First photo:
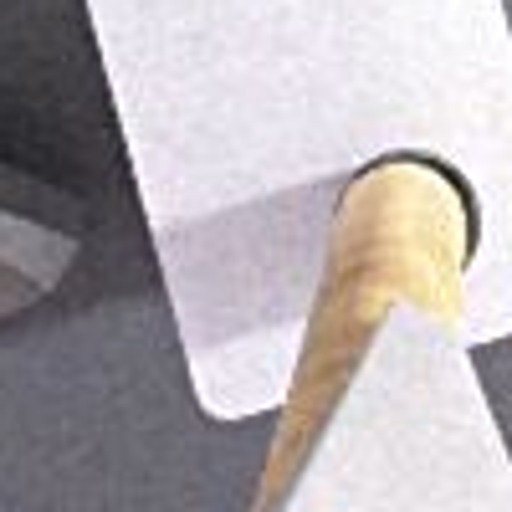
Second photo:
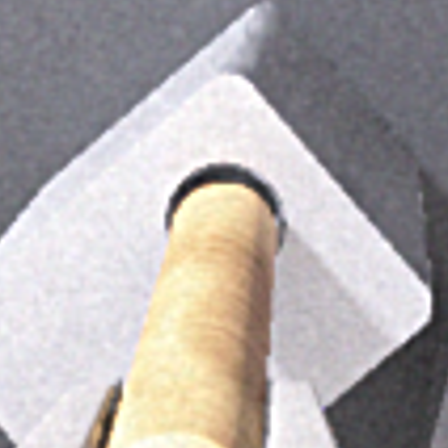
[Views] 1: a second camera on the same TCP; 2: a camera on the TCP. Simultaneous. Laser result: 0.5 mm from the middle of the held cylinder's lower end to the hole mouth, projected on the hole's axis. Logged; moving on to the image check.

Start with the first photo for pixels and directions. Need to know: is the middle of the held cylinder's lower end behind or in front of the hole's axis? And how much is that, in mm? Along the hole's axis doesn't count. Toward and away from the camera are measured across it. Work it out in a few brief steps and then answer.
The first photo: tip at (401, 220), hole at (408, 222)
The second photo: tip at (225, 230), hole at (225, 222)
Let g be the gap along the axis, d the offset away from the first photo's camera, and s the offset to the right in the first photo
s ≈ -0.8 mm
In the first photo it looks -0.2 mm out along the axis: 0.3 g + 0.96 d + 0.01 s = -0.2
In the second photo it looks 0.9 mm out along the axis: 0.34 g - 0.6 d - 0.72 s = 0.9
Solving: g = 0.4 mm, d = -0.3 mm
=> in front, 0.3 mm
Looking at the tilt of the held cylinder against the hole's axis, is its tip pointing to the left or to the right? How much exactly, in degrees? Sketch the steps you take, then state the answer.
Tip at (401, 220)
10 mm back along its center line: (395, 255)
If it were straight, that would be at (398, 251)
The difference has a component of 3.0 px to the left
At about 9.68 px/mm, that's 3.0 / 9.68 = 0.3 mm
Its tail end leans asin(0.3 / 10) = 2° that way, so its tip points to the right
=> right, 2°
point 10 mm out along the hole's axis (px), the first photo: (406, 253)
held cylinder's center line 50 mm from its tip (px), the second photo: (192, 420)
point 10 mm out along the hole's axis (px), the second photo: (216, 249)
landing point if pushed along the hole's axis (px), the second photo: (225, 228)
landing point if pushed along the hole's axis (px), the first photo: (401, 219)
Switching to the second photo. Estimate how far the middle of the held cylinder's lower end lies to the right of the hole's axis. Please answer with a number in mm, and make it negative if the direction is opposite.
+0.3
